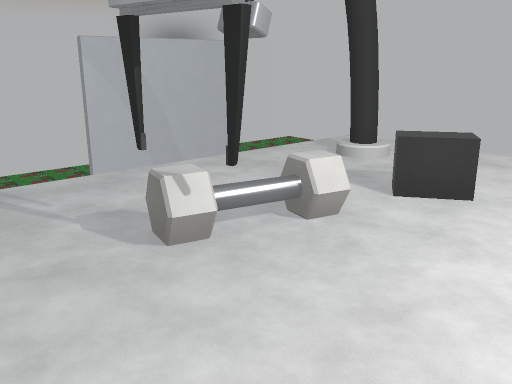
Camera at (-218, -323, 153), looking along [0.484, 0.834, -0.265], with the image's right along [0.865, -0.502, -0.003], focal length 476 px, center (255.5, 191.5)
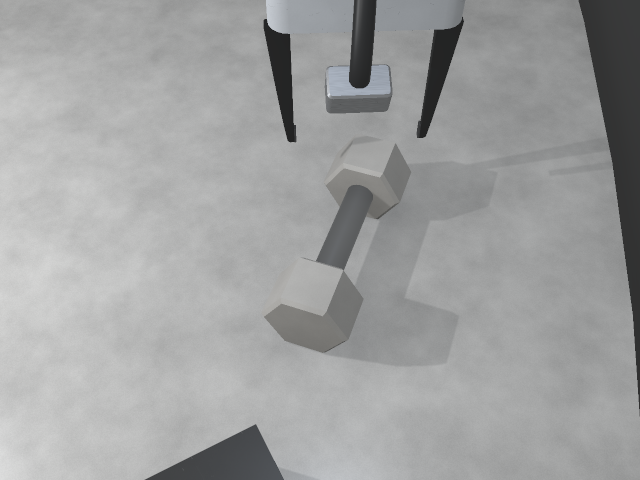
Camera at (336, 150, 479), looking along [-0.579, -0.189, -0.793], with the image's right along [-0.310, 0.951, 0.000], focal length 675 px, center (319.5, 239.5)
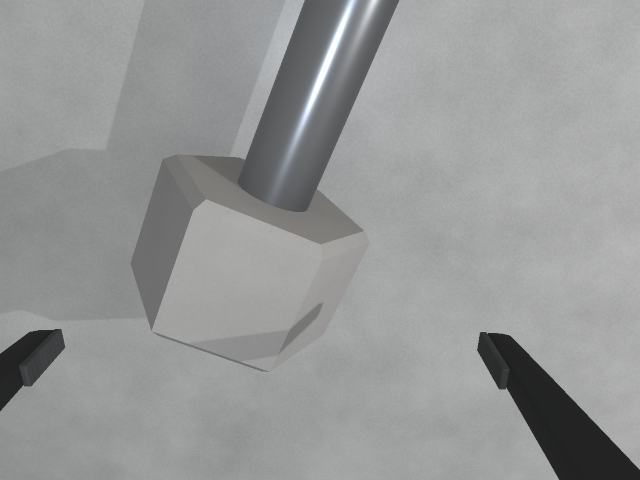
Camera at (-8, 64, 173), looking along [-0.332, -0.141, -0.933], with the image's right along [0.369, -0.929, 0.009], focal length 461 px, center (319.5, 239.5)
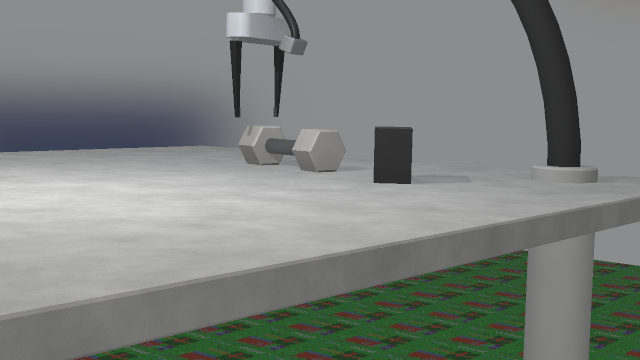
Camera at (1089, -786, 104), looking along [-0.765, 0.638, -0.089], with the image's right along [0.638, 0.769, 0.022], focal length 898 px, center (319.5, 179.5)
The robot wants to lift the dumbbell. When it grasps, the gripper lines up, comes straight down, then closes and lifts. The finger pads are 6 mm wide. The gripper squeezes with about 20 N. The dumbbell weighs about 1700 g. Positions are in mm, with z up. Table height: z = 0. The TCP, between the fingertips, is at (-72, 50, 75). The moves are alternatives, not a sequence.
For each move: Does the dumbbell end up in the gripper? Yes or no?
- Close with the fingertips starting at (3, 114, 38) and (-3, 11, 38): No
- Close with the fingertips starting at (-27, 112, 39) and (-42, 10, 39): No
